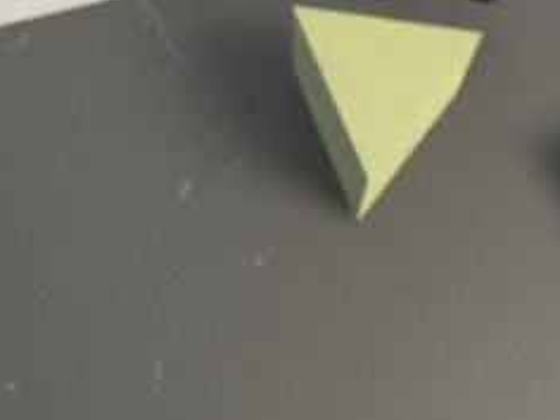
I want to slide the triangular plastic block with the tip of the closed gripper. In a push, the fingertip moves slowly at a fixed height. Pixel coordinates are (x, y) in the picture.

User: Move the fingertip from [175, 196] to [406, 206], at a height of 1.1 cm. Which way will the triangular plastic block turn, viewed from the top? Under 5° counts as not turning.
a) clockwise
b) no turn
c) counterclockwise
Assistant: c
